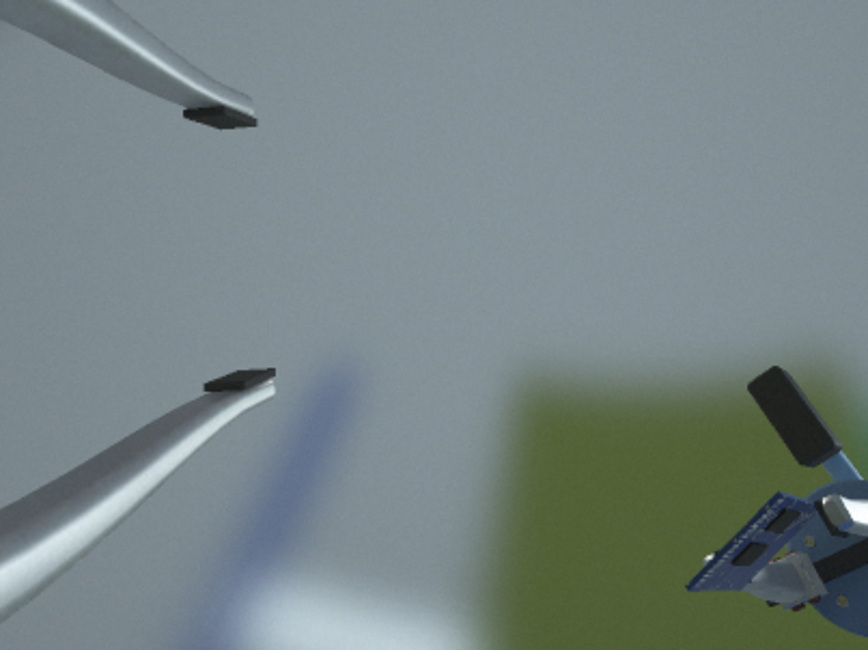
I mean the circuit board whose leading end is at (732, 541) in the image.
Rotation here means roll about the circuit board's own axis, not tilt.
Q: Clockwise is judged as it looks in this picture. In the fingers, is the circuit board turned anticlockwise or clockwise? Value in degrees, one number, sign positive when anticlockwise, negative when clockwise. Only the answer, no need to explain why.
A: 16.9

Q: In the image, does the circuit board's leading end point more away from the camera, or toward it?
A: Toward
